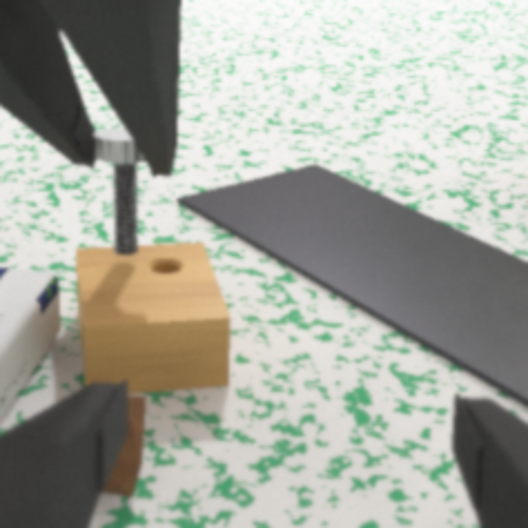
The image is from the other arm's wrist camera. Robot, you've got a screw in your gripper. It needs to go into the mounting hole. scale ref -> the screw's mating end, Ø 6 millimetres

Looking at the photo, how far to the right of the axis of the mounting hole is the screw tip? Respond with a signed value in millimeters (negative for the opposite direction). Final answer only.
-9

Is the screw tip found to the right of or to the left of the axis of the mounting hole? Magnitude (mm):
Left, 9 mm

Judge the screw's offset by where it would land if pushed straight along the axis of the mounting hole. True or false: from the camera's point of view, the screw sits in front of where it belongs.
False

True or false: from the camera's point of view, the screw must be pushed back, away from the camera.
False

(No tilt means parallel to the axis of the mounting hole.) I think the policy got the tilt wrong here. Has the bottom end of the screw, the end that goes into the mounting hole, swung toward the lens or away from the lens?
toward

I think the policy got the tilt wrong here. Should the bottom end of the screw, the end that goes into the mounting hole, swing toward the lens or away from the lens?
away

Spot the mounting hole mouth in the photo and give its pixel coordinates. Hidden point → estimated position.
[165, 265]

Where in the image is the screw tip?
[126, 252]

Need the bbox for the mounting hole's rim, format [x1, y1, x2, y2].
[151, 259, 180, 272]

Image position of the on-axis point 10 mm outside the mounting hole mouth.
[165, 227]

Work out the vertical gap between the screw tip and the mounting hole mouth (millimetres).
3 mm

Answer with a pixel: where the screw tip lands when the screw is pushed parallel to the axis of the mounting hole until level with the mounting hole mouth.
[126, 262]

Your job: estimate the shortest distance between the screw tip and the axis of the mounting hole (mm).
9 mm
